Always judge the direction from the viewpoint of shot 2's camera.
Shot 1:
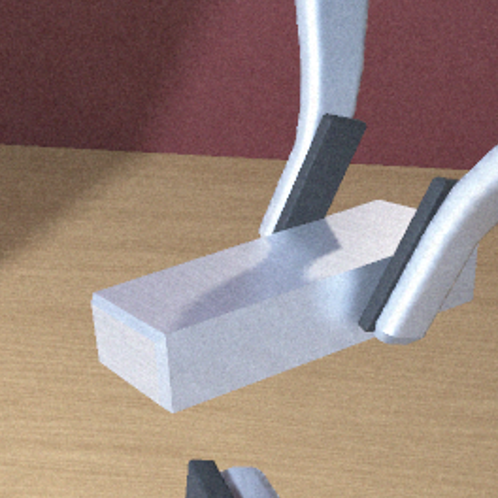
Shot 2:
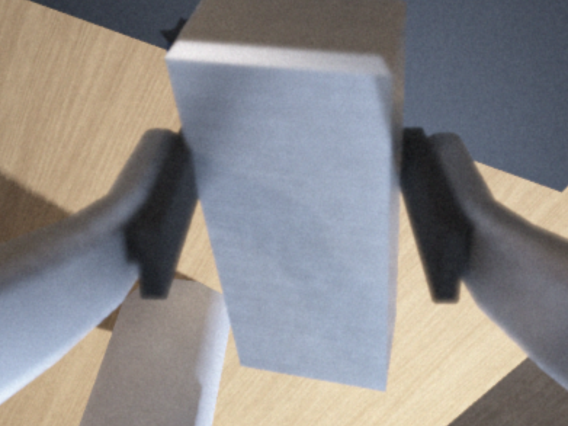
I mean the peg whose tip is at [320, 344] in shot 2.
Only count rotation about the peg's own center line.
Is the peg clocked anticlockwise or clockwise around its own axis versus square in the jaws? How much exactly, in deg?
12° clockwise
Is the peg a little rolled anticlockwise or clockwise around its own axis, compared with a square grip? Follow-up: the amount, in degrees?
12° clockwise
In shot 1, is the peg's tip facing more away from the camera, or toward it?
Toward
